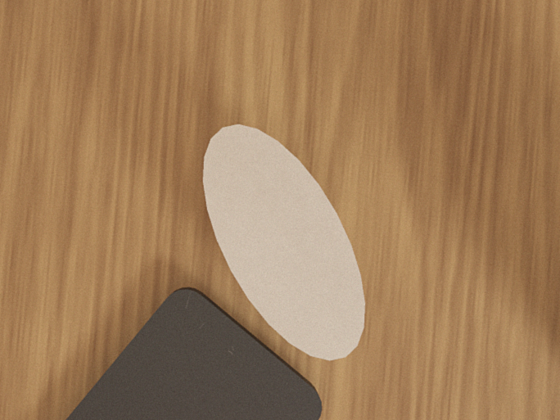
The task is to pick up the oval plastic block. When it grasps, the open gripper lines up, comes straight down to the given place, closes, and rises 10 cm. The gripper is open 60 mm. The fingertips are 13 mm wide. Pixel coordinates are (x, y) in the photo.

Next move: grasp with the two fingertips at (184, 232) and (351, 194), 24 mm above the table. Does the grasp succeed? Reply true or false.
true
